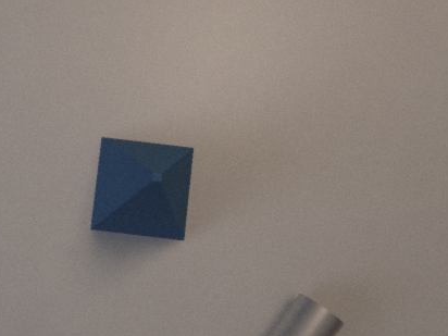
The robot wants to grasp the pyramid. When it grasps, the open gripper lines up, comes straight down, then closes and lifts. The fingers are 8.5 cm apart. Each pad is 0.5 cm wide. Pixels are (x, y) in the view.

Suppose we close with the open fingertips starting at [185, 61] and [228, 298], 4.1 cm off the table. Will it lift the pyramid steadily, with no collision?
No
